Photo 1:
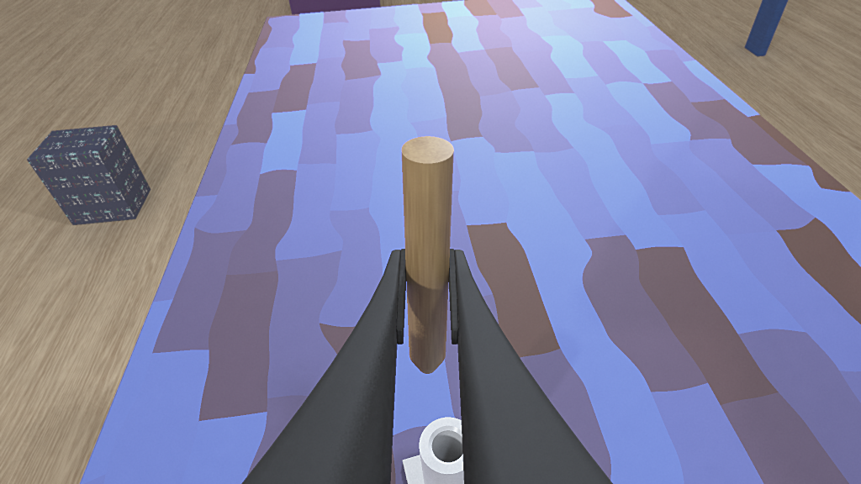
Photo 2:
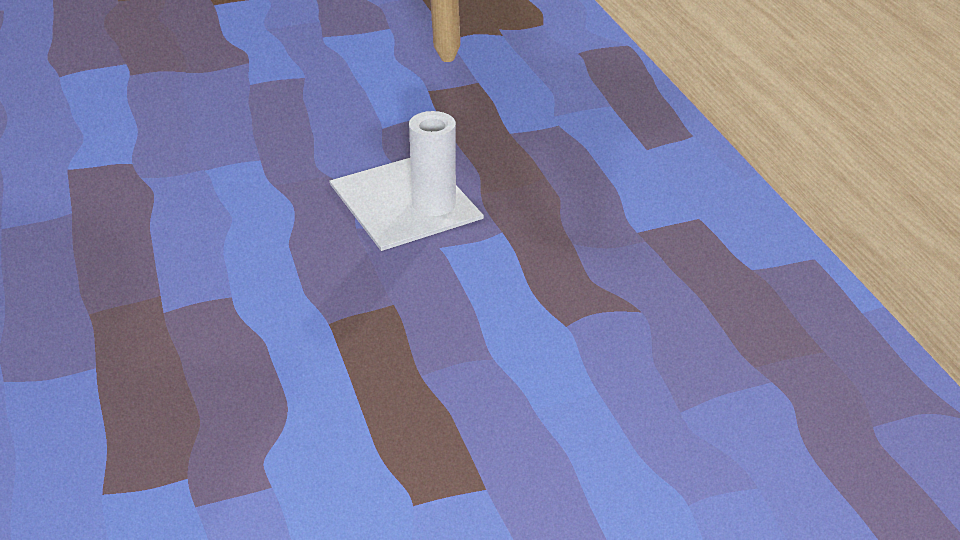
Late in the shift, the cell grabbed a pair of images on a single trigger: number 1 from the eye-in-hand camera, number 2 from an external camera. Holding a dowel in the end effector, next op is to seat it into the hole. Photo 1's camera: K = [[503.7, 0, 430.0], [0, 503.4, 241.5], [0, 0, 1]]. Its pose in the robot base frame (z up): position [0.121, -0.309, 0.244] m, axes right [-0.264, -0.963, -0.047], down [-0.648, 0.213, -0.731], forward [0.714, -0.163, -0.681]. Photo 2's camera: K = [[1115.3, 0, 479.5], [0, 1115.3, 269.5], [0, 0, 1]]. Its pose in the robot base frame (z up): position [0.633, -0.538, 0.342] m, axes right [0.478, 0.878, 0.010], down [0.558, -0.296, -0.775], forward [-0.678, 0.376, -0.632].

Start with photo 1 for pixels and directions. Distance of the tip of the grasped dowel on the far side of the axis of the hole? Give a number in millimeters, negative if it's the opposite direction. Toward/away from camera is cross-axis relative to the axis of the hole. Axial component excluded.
10.0
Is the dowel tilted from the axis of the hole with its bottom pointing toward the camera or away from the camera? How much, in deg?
2° toward
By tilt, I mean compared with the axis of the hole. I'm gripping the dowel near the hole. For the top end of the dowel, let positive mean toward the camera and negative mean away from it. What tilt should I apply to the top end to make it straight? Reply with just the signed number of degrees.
2
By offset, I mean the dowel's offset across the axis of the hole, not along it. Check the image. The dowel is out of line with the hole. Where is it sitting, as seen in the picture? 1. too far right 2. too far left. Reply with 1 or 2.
2
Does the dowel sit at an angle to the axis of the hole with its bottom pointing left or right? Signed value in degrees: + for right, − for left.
-3
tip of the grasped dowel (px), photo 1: (427, 366)
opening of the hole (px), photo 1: (448, 444)
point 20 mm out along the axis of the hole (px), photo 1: (446, 419)
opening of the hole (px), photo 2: (432, 123)
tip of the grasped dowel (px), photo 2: (447, 58)
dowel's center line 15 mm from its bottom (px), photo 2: (446, 29)
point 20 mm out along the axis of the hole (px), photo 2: (431, 87)
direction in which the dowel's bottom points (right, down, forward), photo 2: [0.03, 0.75, 0.67]
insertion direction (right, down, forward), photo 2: [-0.01, 0.78, 0.63]
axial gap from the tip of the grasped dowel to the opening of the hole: 39.9 mm
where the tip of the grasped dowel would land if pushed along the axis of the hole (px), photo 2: (448, 132)
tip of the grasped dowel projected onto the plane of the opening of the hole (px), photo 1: (432, 421)
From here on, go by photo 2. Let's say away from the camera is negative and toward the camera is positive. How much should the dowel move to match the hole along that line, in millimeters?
-8.3 mm
